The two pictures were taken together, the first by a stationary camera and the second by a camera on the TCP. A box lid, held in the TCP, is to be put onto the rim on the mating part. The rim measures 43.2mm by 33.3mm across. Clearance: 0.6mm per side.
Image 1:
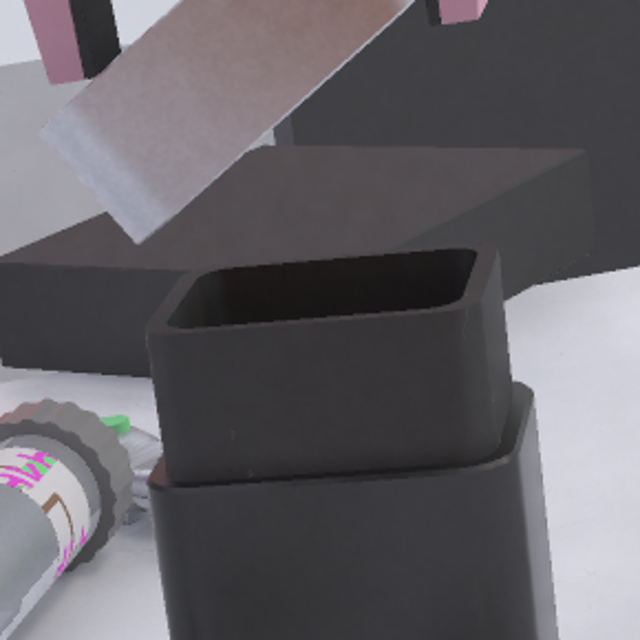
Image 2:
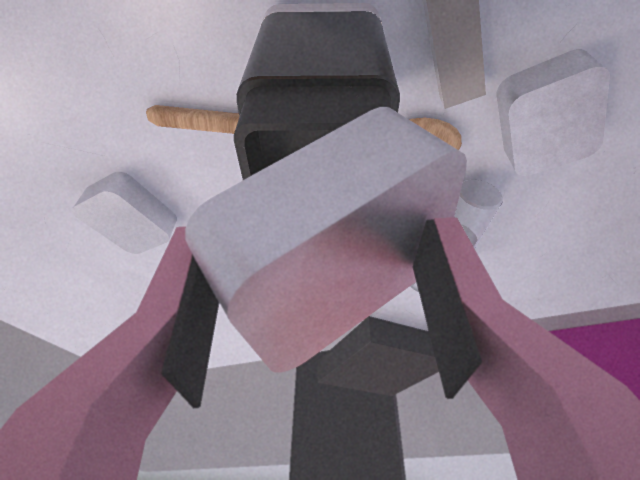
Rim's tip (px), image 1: (324, 287)
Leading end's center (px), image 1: (289, 100)
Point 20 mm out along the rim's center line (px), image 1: (305, 135)
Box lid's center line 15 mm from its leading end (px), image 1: (208, 8)
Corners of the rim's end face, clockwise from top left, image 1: (186, 267), (501, 240), (478, 308), (137, 337)
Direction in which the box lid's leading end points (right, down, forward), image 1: [0.66, 0.73, 0.18]
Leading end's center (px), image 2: (312, 220)
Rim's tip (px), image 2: (316, 175)
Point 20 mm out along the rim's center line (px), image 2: (314, 227)
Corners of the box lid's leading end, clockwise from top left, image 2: (168, 219), (400, 93), (395, 220), (243, 319)
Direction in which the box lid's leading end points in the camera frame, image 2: [-0.55, -0.62, 0.56]
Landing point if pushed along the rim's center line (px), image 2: (315, 149)
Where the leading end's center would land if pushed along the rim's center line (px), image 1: (315, 306)
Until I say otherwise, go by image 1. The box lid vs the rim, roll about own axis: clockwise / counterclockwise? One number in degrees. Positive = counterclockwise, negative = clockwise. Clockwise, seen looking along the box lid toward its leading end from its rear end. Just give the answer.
9
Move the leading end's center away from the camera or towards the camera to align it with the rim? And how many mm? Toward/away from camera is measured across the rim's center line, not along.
Away, 9 mm
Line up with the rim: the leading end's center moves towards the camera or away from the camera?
Away
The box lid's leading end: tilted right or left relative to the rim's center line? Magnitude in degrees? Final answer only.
Right, 34°
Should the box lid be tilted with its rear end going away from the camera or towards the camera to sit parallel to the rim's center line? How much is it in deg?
Towards, 7°
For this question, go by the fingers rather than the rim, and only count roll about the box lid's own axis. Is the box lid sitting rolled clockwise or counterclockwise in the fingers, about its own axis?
Counterclockwise
